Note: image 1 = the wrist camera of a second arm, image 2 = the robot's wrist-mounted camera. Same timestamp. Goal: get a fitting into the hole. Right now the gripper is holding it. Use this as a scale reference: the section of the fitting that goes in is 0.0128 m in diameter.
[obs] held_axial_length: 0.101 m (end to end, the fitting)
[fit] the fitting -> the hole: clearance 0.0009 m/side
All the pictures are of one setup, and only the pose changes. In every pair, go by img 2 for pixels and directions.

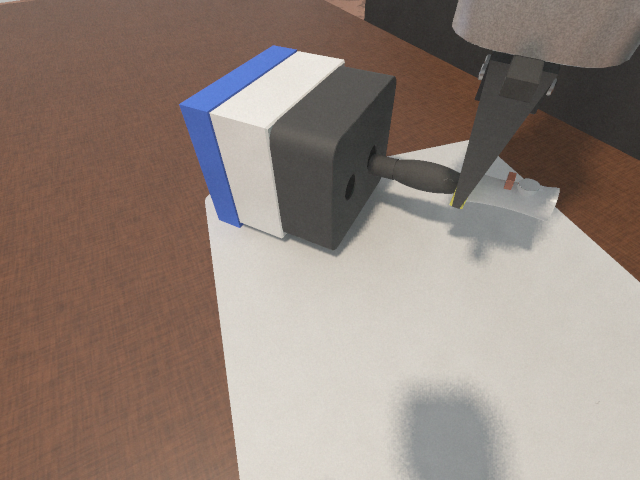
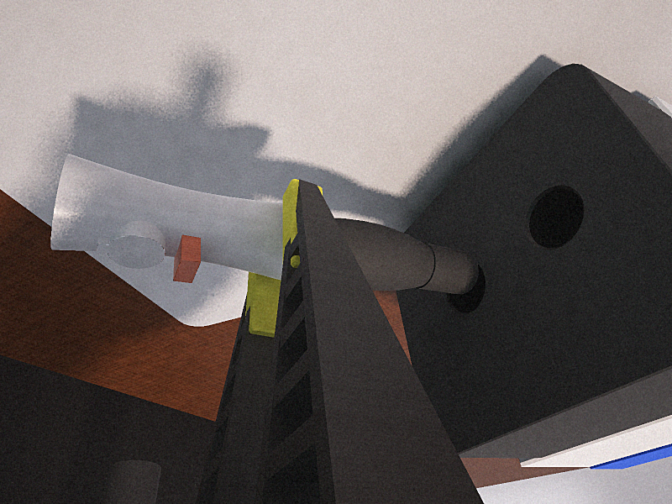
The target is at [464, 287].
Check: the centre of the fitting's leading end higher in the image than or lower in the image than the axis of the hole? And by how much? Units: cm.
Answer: Higher, 0.4 cm
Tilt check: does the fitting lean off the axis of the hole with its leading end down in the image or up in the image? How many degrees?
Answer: Up, 3 deg
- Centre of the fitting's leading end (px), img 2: [462, 272]
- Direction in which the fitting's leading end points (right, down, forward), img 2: [0.87, 0.15, 0.46]

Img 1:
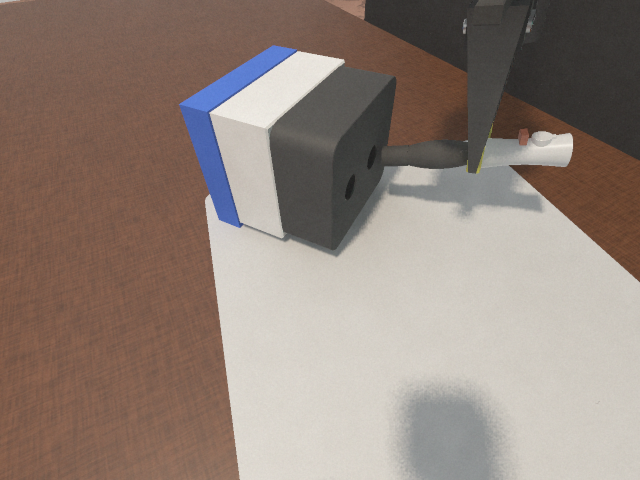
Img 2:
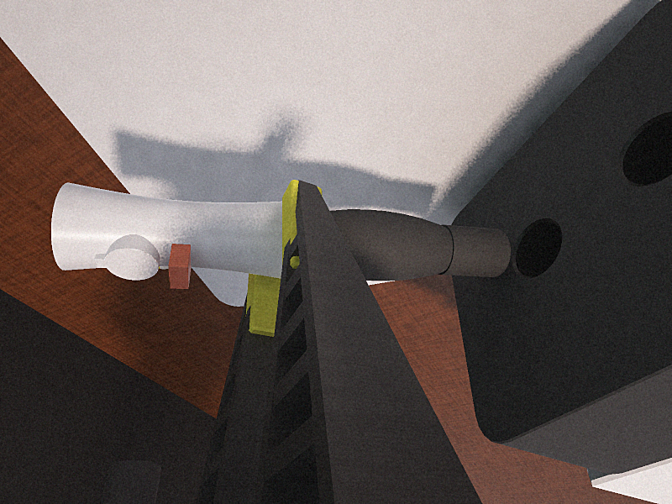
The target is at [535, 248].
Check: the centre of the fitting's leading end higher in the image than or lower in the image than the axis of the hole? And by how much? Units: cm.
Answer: Lower, 0.5 cm
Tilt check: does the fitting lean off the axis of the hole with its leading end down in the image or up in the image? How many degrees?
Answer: Up, 17 deg
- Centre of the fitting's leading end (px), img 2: [496, 253]
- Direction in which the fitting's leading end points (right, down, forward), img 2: [0.97, 0.05, 0.25]

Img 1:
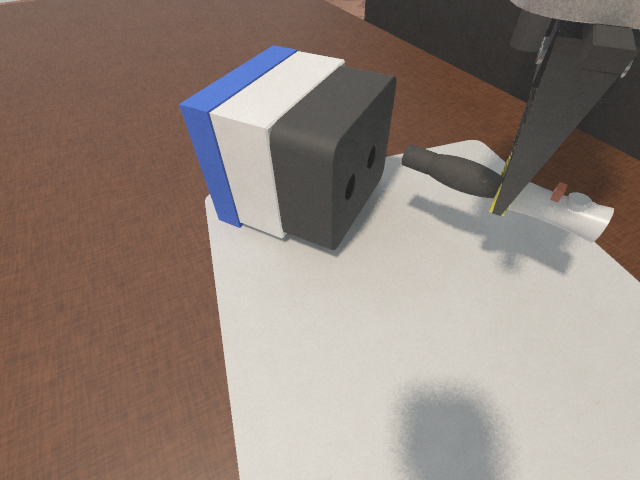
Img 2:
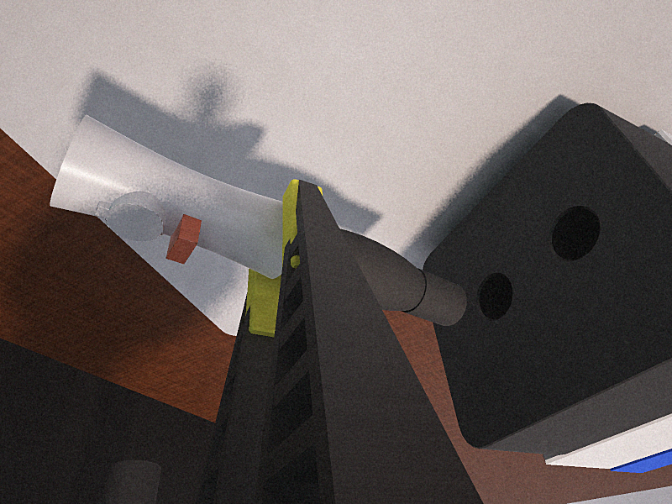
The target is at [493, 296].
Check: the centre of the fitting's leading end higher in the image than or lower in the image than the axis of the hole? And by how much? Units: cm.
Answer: Lower, 0.6 cm
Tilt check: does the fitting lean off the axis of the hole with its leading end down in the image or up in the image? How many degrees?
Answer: Down, 6 deg
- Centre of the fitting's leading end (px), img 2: [450, 305]
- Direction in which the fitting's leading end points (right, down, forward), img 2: [0.82, 0.32, 0.47]

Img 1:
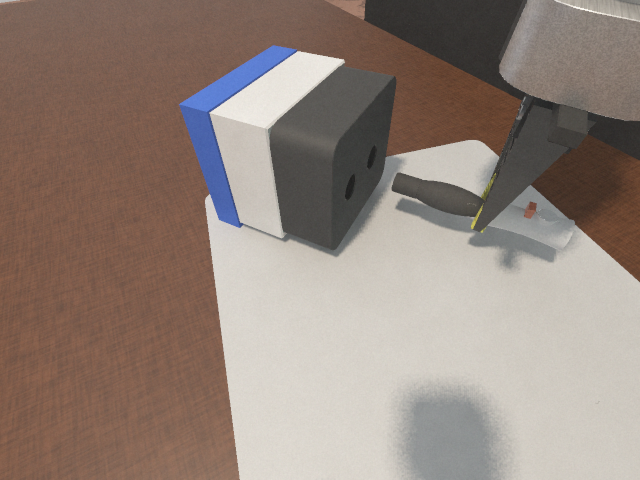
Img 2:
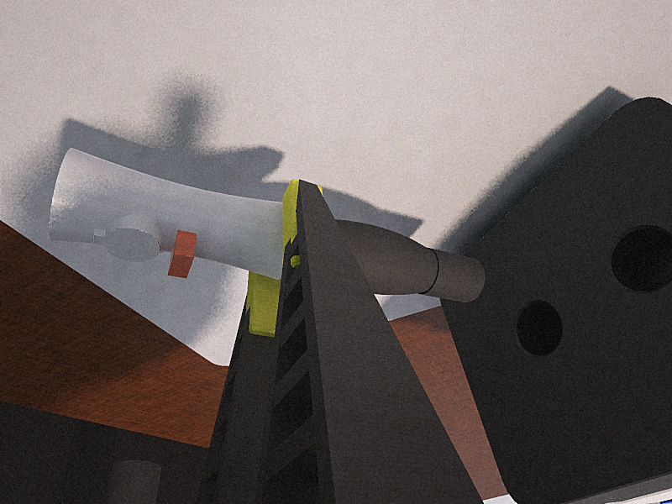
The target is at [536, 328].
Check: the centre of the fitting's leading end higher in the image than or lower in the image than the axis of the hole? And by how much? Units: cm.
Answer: Higher, 1.0 cm
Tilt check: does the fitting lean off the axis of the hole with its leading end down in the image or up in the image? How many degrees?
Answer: Down, 1 deg
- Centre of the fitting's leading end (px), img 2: [469, 280]
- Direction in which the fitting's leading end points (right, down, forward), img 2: [0.89, 0.19, 0.41]

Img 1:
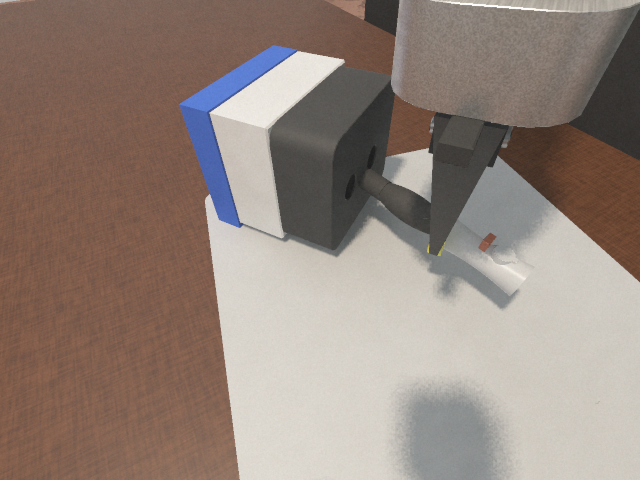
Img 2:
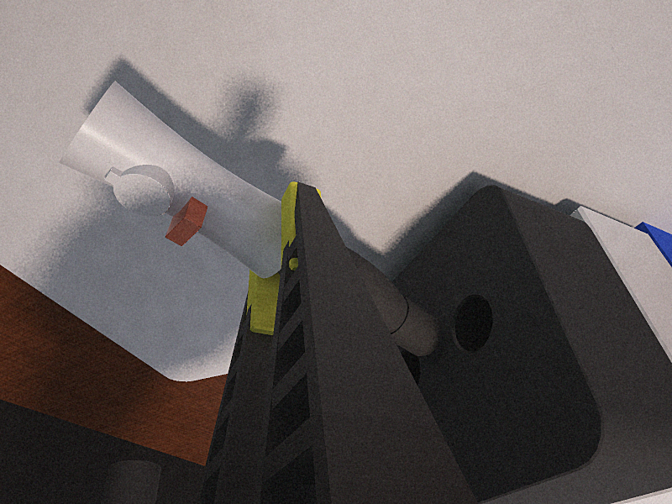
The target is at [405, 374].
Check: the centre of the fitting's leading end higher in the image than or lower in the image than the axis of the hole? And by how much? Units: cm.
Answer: Higher, 1.2 cm
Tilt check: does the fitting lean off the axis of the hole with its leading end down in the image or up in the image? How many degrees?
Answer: Down, 13 deg
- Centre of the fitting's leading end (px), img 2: [425, 336]
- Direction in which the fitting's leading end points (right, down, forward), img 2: [0.71, 0.48, 0.51]

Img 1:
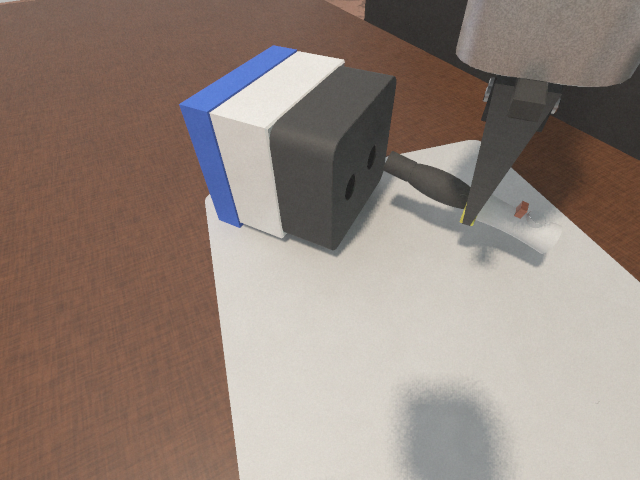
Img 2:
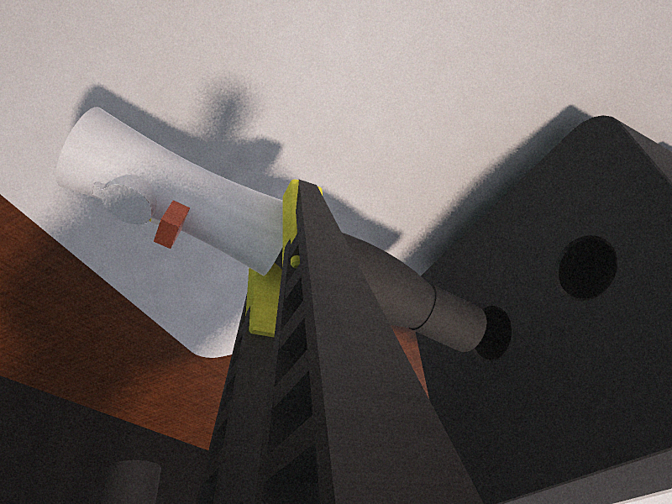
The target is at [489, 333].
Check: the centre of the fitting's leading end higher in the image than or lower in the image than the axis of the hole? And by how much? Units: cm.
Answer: 0.0 cm
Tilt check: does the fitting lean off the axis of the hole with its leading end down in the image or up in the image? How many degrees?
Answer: Down, 10 deg
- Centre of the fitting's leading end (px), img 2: [470, 329]
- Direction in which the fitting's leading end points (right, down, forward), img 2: [0.87, 0.42, 0.26]
